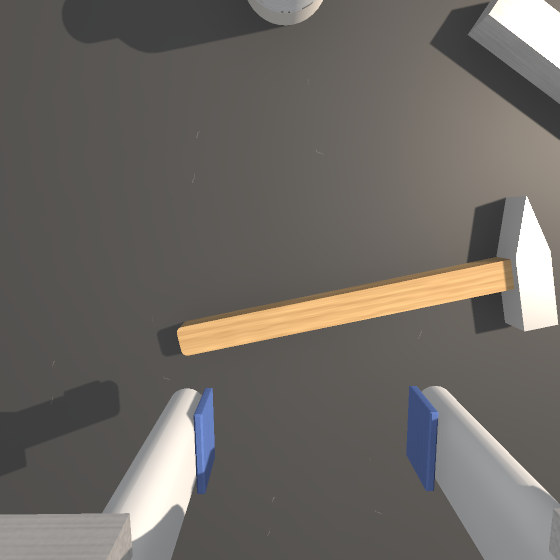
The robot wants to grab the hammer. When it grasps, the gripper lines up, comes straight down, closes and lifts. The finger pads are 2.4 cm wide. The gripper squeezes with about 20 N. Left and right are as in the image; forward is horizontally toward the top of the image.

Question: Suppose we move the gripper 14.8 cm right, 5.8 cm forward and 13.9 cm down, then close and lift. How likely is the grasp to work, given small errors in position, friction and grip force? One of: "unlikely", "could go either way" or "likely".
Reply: likely
